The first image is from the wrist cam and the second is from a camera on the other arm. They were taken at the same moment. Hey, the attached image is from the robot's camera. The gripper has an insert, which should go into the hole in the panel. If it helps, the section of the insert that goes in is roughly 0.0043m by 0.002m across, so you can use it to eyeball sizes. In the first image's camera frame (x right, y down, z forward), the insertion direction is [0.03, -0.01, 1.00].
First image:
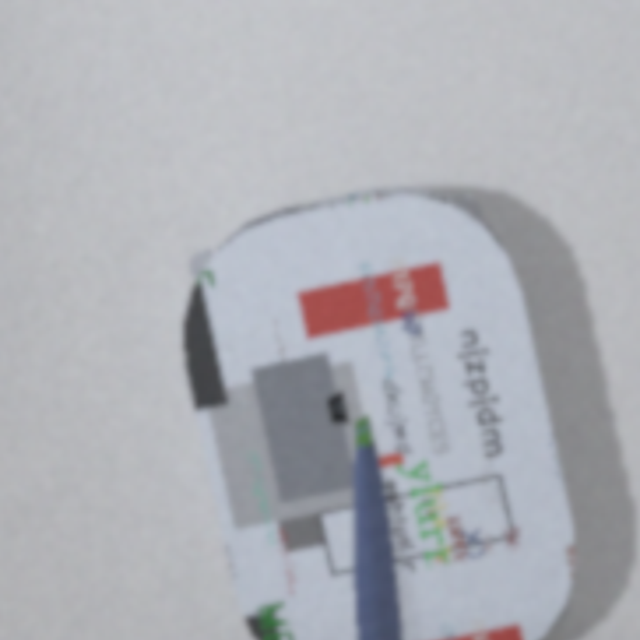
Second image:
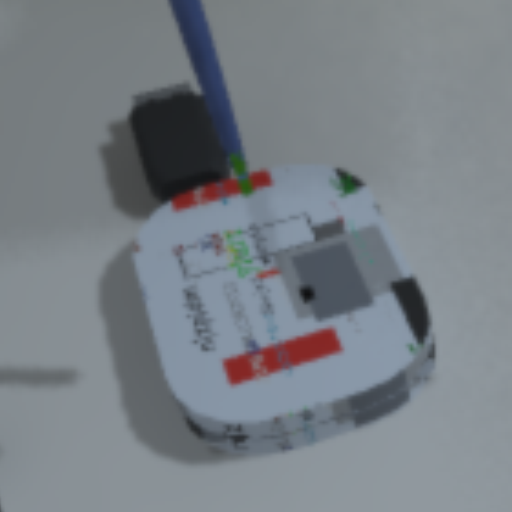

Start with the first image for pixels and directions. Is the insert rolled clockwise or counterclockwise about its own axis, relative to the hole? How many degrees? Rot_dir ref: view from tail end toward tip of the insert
Can't tell exactly from this view: somewhere between 8° clockwise and 20° counterclockwise. A closer look or another angle would help.
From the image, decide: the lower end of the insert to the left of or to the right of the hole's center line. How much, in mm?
4.5 mm right
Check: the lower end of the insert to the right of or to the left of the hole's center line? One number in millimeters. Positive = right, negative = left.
4.5
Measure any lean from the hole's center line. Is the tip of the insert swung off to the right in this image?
No.
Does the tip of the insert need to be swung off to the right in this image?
Yes.
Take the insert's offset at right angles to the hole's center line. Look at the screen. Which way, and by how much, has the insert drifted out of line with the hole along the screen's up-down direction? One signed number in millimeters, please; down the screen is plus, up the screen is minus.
-5.5 mm
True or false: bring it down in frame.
True
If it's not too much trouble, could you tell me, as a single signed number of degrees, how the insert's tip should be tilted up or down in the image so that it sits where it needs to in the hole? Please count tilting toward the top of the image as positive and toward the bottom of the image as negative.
-11°
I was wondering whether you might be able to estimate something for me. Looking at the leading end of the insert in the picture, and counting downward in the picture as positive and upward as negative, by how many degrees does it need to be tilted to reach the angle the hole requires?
+11°
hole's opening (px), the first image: (337, 409)
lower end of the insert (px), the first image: (364, 430)
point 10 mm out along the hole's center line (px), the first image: (335, 428)
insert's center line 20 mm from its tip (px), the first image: (370, 512)
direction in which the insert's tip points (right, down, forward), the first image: [-0.03, -0.21, 0.98]
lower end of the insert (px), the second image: (247, 191)
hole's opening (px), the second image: (307, 293)
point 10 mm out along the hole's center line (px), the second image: (296, 254)
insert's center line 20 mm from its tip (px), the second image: (210, 77)
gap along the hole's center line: 29.6 mm
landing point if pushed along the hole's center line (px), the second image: (284, 316)
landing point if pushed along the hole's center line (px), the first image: (368, 371)
